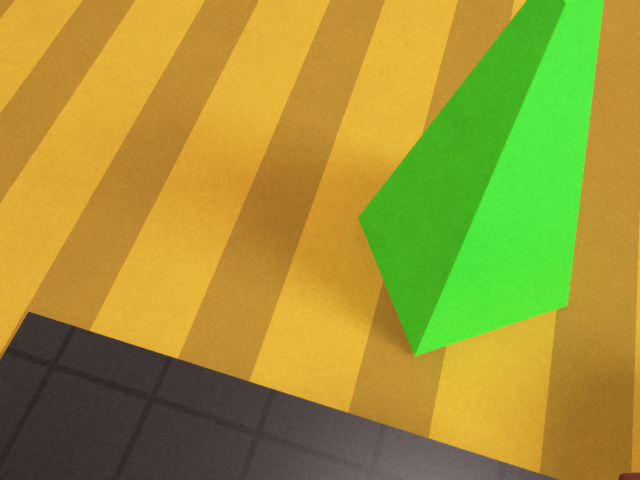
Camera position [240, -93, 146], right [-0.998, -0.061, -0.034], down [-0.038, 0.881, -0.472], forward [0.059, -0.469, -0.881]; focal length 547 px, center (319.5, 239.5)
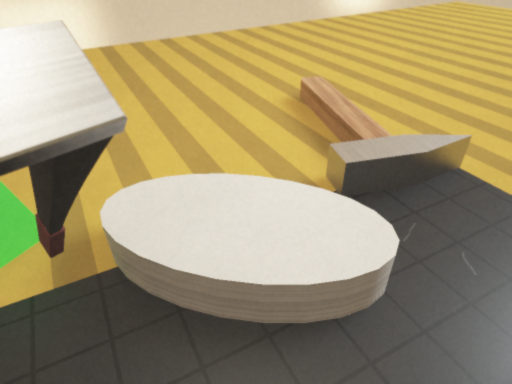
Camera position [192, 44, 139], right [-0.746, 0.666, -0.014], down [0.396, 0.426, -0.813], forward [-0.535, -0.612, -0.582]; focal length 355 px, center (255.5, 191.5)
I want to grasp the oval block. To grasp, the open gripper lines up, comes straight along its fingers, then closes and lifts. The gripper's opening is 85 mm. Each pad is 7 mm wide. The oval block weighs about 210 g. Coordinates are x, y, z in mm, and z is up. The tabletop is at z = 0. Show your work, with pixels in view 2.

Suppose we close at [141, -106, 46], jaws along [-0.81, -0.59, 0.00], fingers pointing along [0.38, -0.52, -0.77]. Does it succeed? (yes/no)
Open fingertips: [78, 231] and [167, 134]
Their height above the table: 46 mm
Way in: clear.
Between the pads: nothing. They close 24 mm short of it.
Answer: no
